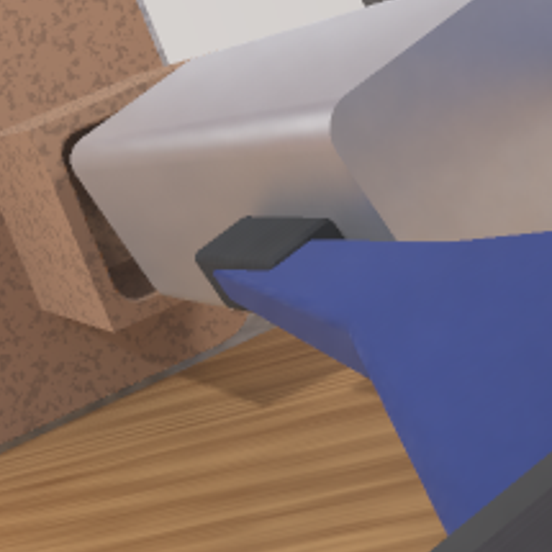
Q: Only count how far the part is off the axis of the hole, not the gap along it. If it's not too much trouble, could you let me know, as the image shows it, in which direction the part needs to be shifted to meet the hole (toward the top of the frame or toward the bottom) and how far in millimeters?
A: Toward the bottom of the frame, 2.0 mm

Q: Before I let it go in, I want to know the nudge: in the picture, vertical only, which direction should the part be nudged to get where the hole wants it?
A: Down

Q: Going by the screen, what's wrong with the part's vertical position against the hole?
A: It's high

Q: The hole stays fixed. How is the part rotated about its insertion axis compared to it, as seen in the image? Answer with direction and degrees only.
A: counterclockwise 12.7 degrees

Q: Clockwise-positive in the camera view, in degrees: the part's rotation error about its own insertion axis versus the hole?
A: -12.7°

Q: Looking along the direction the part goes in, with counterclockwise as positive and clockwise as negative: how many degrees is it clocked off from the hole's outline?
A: 12.7°

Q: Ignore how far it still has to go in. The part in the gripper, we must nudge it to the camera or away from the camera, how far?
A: Away from the camera, 0.8 mm.
